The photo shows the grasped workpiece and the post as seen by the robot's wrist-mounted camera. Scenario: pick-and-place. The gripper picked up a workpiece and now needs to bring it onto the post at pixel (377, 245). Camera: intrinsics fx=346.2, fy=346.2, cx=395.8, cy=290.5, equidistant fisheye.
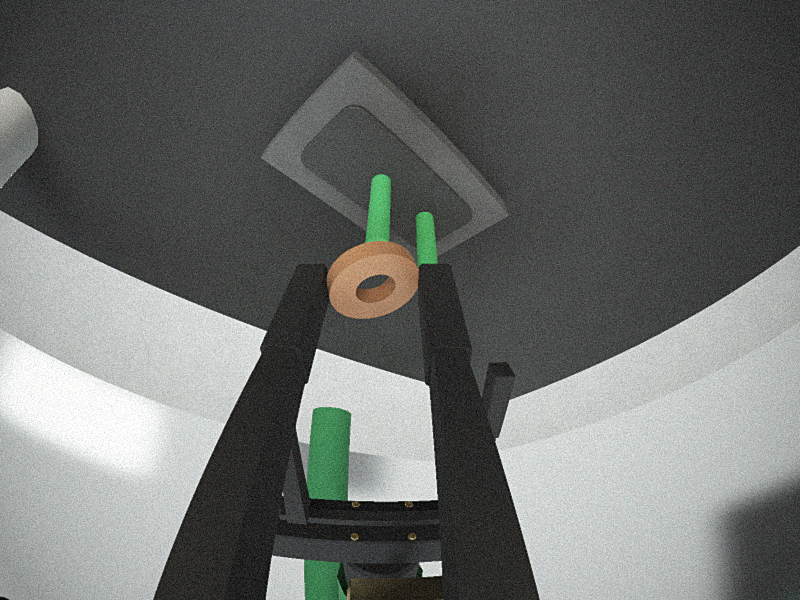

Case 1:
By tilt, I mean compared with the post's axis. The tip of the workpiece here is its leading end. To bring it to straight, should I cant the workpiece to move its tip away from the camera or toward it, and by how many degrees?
Tip toward the camera, 5°
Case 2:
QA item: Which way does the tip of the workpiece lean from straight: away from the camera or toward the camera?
The tip leans 5° away from the camera.
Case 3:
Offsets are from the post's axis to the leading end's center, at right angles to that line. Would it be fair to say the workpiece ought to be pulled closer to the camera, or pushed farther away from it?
pushed
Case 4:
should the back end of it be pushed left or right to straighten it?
left
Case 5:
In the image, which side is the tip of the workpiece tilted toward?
Left
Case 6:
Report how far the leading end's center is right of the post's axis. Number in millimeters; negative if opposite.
-1
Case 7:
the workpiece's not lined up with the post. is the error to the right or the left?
to the left
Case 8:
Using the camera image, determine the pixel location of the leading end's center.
(371, 275)
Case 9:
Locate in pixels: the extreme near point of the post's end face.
(377, 237)
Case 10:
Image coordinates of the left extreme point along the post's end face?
(365, 245)
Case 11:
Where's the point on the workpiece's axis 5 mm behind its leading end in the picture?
(375, 287)
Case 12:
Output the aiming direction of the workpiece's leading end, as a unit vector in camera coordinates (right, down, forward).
[-0.29, -0.73, 0.62]
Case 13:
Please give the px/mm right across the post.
2.4
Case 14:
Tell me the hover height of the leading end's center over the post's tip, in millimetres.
34
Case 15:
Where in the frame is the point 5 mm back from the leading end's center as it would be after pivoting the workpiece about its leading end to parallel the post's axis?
(370, 288)
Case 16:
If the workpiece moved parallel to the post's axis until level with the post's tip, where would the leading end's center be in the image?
(376, 204)
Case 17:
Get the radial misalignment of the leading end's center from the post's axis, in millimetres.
23
